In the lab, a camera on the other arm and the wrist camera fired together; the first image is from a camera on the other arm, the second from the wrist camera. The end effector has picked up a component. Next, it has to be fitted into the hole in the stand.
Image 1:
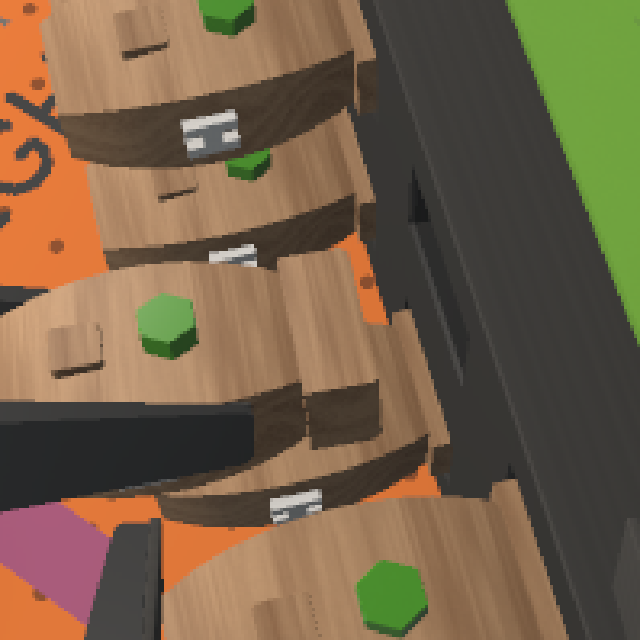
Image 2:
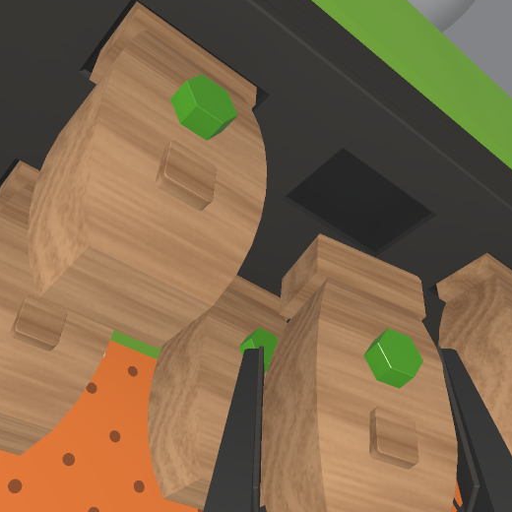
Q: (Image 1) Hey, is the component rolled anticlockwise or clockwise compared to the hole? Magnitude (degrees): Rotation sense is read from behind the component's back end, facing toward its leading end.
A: Anticlockwise, 12.1°

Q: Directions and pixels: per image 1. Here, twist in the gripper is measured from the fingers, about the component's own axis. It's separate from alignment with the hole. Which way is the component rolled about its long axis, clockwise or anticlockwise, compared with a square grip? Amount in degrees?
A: Clockwise, 28.1°

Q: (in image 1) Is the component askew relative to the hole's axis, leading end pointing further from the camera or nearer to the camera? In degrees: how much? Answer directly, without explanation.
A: Nearer, 1.3°

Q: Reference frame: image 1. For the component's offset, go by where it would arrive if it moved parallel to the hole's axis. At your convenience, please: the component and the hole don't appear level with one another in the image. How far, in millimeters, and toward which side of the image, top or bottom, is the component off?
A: Toward the bottom, 7.4 mm

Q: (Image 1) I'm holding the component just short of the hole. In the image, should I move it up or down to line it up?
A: up

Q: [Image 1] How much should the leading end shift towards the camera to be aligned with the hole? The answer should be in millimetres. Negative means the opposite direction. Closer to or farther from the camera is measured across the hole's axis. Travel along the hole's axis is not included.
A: 6.1

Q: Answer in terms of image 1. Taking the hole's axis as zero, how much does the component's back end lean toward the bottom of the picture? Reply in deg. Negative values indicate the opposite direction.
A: -3.5

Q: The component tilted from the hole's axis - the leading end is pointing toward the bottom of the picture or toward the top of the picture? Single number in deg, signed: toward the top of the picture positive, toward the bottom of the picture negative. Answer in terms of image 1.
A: -3.5
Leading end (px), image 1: [364, 341]
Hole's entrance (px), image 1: [437, 276]
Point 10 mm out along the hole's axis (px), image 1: [377, 291]
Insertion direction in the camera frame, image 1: [0.97, -0.23, 0.06]
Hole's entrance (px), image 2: [360, 206]
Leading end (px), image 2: [351, 275]
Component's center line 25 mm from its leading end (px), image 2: [353, 366]
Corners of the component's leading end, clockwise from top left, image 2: [319, 233], [417, 276], [378, 312], [285, 274]
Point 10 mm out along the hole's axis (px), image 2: [363, 237]
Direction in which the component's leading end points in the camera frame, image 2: [0.04, -0.69, 0.72]
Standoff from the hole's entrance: 13.2 mm
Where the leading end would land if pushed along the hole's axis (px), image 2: [347, 233]
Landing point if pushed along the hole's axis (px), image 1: [442, 322]

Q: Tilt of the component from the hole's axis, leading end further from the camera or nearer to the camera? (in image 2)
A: Further
